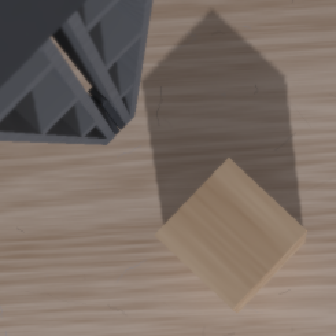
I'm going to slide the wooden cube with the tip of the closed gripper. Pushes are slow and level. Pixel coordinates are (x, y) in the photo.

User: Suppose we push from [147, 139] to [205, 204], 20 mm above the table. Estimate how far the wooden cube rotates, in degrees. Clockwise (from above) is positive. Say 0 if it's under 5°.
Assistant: 0
